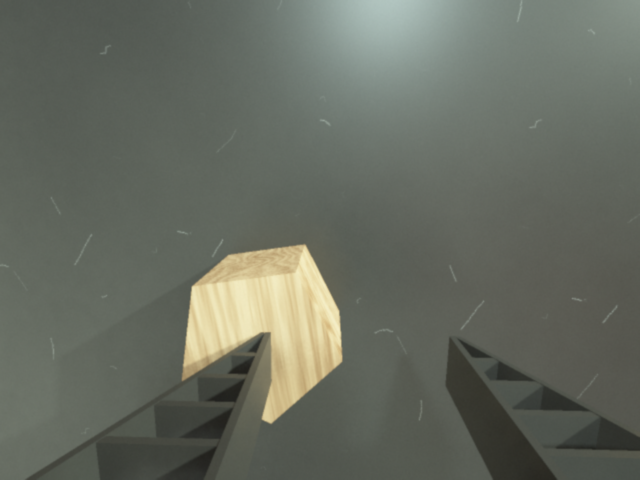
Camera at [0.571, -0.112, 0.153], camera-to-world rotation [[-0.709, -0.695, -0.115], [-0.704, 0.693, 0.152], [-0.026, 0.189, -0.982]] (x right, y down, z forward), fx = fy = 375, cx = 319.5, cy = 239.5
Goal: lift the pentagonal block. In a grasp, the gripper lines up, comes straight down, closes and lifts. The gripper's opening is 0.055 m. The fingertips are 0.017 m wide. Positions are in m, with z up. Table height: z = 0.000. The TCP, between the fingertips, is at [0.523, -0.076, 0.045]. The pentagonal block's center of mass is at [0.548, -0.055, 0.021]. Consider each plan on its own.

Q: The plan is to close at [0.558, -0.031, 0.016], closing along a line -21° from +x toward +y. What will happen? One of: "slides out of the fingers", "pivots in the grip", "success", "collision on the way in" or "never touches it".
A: slides out of the fingers

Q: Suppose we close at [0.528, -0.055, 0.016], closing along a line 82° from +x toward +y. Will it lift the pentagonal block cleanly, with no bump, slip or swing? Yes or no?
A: Yes

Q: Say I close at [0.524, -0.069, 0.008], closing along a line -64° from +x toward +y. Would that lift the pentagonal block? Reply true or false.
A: false

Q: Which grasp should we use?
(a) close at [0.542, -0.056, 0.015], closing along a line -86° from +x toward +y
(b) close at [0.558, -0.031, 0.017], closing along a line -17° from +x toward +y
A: (a)
